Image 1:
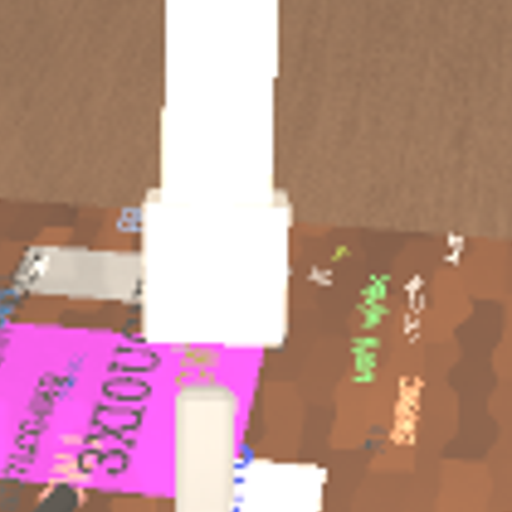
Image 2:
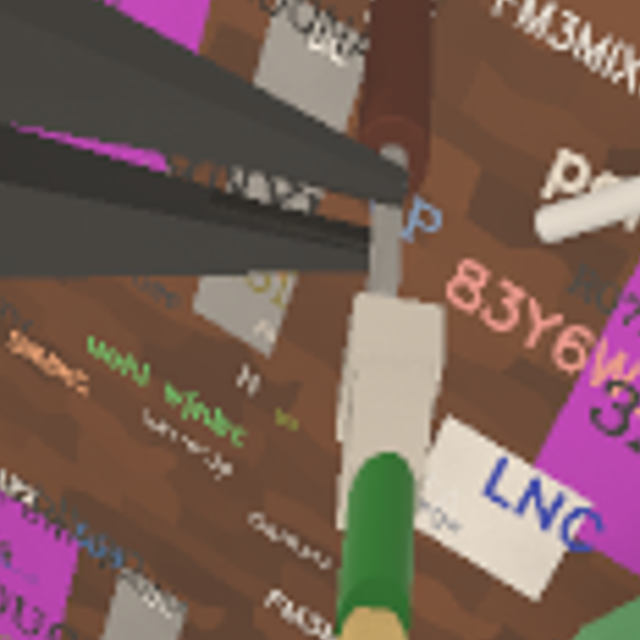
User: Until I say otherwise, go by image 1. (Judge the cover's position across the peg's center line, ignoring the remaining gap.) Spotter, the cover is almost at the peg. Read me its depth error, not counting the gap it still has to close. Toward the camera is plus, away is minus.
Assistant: -2 mm
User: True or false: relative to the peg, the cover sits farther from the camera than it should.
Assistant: True
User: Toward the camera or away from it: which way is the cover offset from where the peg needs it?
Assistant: Away
